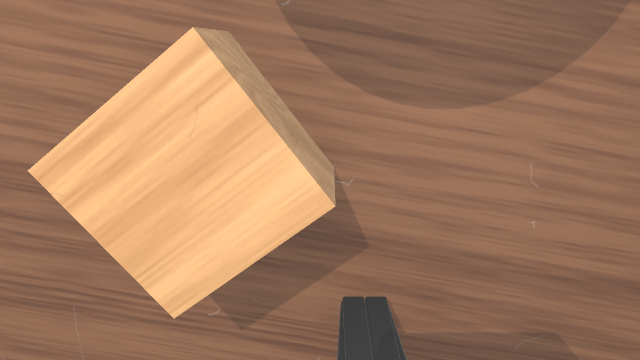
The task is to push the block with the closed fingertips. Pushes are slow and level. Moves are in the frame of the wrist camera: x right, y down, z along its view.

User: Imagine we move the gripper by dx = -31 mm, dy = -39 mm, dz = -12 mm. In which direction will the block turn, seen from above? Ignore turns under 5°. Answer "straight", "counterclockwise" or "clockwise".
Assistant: straight

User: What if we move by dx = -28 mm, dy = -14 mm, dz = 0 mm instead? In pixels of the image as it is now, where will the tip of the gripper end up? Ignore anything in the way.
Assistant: (268, 287)

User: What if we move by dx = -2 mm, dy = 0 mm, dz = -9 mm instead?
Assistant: (358, 345)
